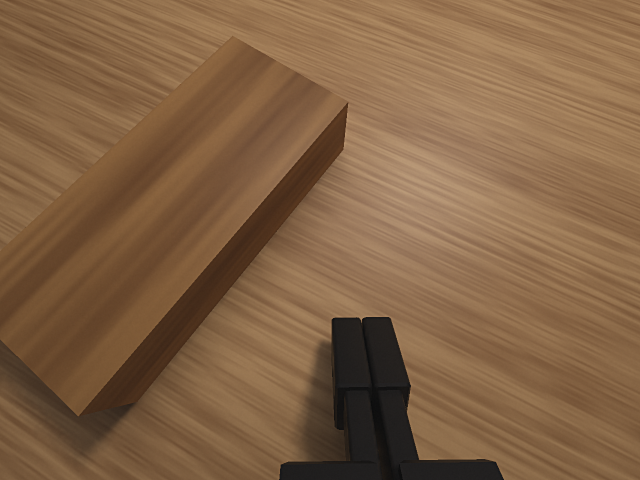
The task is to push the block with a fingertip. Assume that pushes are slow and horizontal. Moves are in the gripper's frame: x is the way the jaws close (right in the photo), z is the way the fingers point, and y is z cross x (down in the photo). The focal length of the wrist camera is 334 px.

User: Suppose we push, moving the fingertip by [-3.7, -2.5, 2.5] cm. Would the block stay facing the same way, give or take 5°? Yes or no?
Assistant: No

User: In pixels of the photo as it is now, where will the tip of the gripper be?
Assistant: [228, 216]
